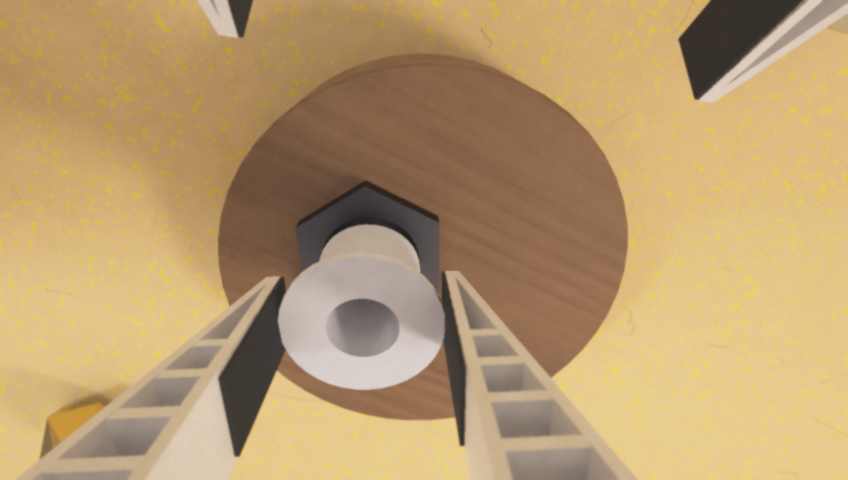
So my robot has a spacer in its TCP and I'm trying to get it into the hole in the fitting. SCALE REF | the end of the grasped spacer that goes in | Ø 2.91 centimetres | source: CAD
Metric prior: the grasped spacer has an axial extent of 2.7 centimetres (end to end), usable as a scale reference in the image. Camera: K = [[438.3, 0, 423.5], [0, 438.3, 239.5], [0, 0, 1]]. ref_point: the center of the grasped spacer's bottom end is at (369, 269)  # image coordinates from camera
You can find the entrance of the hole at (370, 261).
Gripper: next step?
It's lined up and straight, so push it straight in.
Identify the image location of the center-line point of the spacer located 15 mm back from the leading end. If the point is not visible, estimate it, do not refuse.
(366, 299)
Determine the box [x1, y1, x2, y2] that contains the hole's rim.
[321, 217, 418, 301]
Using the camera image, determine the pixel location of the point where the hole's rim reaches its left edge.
(321, 256)
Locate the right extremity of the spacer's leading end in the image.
(418, 275)
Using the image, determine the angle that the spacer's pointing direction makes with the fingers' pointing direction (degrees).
7.2
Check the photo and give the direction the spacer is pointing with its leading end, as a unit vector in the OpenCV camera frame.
[-0.05, -0.46, 0.89]
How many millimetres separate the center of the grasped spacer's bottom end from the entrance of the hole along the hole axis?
5 mm
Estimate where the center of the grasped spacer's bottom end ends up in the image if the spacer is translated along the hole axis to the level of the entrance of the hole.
(370, 261)
